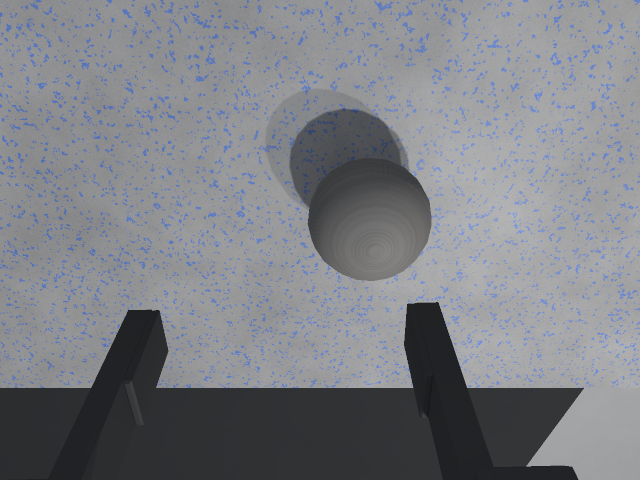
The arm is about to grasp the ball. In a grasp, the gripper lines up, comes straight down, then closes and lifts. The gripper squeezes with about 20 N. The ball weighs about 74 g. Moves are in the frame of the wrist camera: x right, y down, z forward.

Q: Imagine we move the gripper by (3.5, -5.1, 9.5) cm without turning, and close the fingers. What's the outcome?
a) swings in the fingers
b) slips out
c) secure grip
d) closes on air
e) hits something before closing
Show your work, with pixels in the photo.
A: Open fingertips: (304, 179) and (448, 175)
Their height above the table: 5.0 cm
Way in: clear.
Between the pads: nothing. They close 0.1 cm short of it.
Answer: d

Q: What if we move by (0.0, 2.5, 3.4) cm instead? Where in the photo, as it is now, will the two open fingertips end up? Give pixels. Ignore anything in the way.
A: (194, 388) and (388, 383)

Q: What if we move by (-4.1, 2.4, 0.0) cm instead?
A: (11, 420) and (251, 413)

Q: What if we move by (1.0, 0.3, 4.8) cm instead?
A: (230, 317) and (410, 312)

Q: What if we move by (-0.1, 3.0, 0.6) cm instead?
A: (169, 435) and (399, 429)

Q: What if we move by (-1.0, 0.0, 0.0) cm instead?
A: (128, 330) and (368, 324)

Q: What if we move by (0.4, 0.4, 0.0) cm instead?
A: (179, 345) and (420, 339)

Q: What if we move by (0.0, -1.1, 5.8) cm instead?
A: (209, 275) and (380, 271)

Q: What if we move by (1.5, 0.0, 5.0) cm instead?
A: (246, 306) and (424, 302)
